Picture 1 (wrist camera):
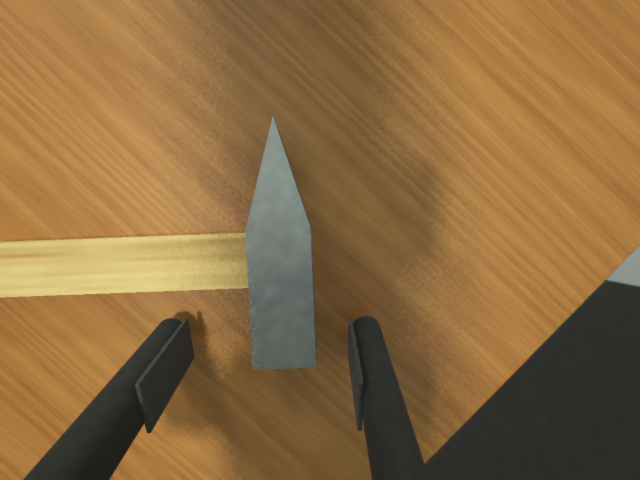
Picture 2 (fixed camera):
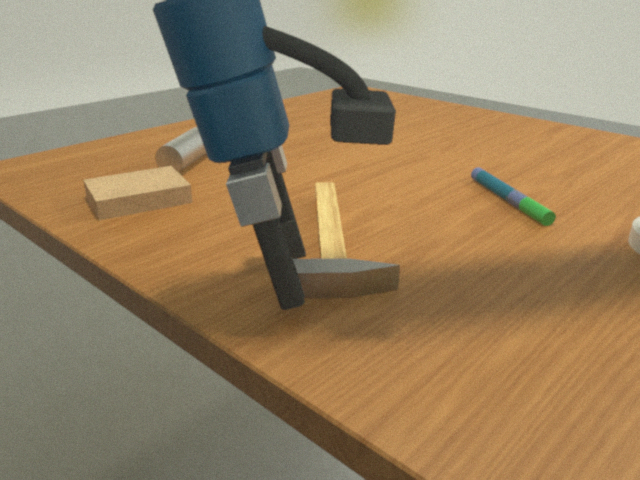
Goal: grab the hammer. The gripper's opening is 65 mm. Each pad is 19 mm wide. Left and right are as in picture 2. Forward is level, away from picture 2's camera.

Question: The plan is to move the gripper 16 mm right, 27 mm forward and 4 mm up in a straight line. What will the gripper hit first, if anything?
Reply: The hammer
